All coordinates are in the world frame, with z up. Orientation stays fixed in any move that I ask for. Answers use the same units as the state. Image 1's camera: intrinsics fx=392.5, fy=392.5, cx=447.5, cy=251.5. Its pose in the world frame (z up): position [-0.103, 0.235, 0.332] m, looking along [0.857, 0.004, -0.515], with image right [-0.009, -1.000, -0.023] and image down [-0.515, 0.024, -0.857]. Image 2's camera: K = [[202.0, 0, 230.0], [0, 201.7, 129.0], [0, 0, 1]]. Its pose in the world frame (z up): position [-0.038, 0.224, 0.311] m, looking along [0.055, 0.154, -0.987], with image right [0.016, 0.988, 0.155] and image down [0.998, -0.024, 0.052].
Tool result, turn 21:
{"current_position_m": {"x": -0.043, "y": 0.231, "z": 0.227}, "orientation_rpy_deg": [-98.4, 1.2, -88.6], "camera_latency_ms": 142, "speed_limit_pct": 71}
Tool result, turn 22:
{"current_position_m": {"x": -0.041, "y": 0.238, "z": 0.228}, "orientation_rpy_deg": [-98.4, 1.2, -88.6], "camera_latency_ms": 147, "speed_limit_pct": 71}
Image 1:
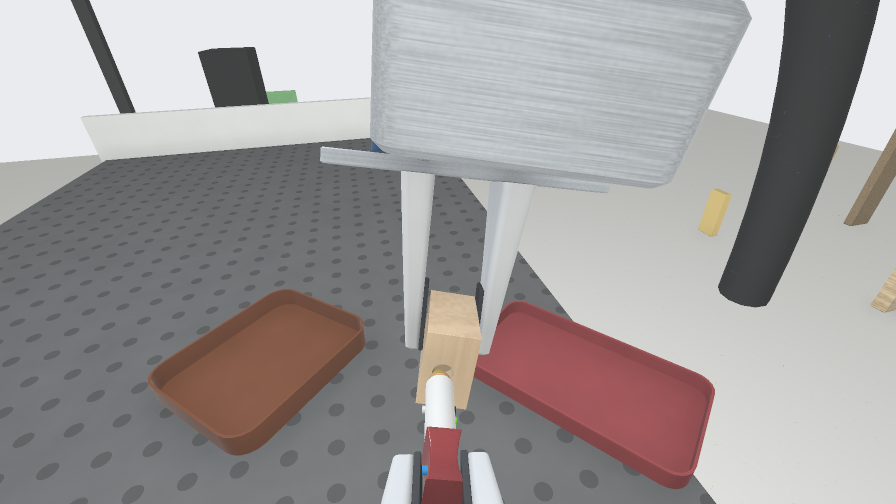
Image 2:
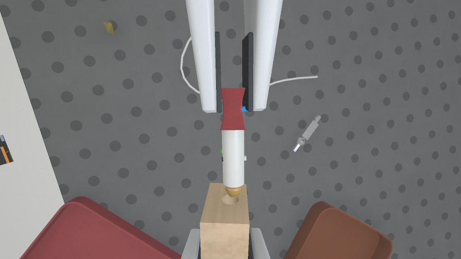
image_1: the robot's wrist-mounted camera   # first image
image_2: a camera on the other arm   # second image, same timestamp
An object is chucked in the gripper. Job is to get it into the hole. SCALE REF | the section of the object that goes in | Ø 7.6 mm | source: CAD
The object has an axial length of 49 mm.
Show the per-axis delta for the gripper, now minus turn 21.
{"x": 0.002, "y": 0.007, "z": 0.001}
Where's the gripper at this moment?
{"x": -0.041, "y": 0.238, "z": 0.228}
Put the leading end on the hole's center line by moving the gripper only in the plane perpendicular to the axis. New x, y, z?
{"x": -0.042, "y": 0.237, "z": 0.225}
